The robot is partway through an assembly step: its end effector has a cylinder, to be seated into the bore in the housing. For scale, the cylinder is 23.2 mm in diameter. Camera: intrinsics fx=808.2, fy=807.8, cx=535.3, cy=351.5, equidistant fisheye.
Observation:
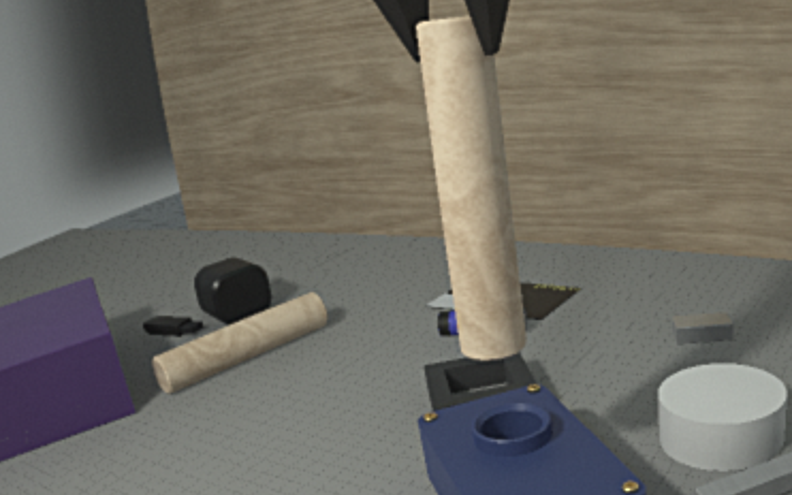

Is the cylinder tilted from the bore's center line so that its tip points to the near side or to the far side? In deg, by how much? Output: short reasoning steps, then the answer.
If it were straight, the cylinder would be seen about 66° from end-on
It's seen about 66° from end-on
Its tail end leans 66 - 66 = 0°
So: 0 degrees

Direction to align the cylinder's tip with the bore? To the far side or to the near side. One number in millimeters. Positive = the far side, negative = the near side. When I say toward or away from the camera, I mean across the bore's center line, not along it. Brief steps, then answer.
Tip at (494, 347), bore at (511, 420)
Gap along the axis ≈ 32.8 mm
Pushed straight in, it lands at (504, 428)
Its miss has a component of 7.1 px to the near side
Scale that way ≈ 1.31 px/mm
Offset = 7.1 / 1.31 = 5.4 mm
So: 5.4
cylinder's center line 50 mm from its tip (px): (476, 209)
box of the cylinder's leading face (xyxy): [464, 335, 523, 360]
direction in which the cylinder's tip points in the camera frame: [0.10, 0.91, 0.41]
